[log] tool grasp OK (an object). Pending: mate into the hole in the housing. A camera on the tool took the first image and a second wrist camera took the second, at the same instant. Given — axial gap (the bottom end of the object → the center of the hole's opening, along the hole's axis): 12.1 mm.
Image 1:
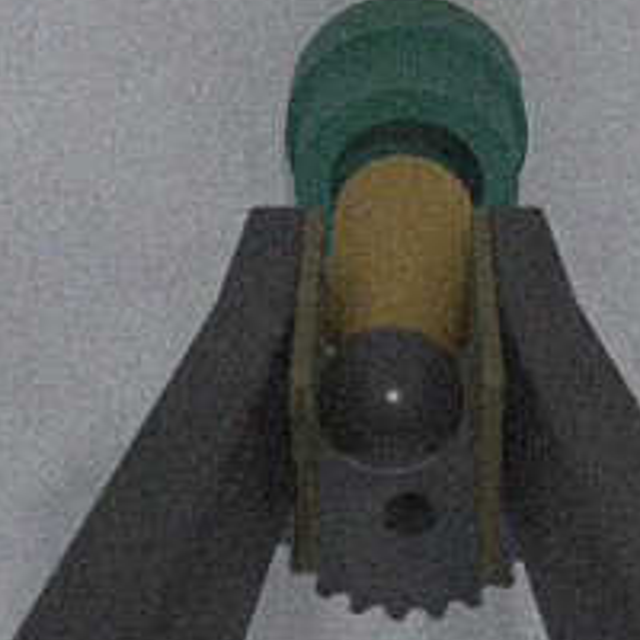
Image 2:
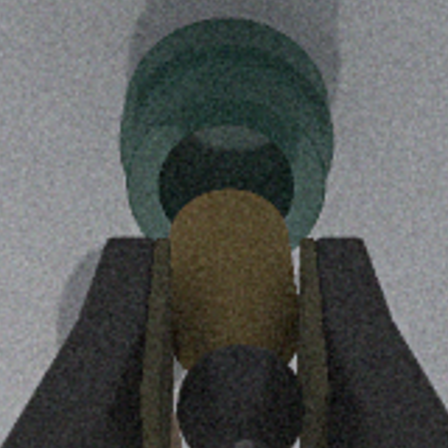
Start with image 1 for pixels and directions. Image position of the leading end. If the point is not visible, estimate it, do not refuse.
(404, 216)

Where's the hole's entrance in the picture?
(407, 188)

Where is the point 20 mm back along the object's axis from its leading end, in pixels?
(397, 297)

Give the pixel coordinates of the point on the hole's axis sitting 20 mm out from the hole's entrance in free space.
(407, 265)

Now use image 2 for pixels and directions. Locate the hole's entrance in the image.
(226, 188)

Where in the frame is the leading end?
(228, 241)

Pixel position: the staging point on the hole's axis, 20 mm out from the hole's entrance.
(225, 253)

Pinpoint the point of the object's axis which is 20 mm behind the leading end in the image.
(234, 316)

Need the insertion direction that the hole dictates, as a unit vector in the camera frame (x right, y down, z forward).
[0.00, -0.49, 0.87]

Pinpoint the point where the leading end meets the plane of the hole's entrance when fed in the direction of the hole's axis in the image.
(228, 203)

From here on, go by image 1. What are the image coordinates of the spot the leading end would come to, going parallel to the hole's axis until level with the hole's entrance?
(403, 171)

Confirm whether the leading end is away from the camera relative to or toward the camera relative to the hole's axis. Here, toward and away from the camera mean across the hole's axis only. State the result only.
Toward

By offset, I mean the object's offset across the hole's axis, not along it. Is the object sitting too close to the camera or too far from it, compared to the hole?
Too close

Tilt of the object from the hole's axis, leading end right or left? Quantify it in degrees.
2° right

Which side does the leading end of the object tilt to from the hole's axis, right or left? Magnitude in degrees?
2° right
